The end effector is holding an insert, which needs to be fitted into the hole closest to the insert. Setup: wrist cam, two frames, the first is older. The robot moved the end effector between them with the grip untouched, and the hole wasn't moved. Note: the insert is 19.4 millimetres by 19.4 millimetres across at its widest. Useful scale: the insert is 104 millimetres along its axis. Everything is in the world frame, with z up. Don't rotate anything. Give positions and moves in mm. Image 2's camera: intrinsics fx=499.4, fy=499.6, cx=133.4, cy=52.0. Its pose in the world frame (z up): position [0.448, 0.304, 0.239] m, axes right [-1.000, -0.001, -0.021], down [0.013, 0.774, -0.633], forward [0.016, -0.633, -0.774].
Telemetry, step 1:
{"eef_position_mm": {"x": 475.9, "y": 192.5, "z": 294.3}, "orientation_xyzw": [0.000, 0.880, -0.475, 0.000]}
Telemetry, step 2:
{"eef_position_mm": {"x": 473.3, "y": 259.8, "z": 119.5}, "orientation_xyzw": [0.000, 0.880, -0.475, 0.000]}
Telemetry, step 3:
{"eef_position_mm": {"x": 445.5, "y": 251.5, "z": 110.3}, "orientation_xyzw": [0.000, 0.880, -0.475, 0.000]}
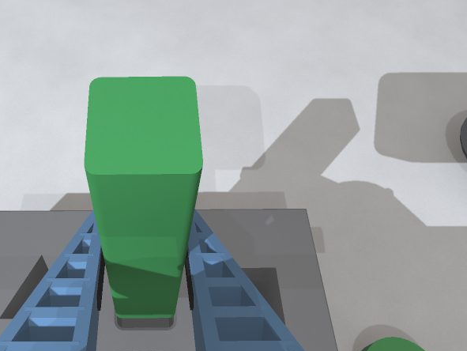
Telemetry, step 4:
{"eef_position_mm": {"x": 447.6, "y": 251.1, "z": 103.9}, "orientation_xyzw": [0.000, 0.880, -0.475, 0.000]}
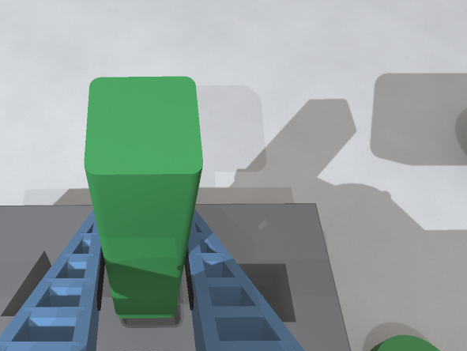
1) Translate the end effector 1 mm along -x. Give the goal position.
{"x": 446.6, "y": 251.1, "z": 103.9}
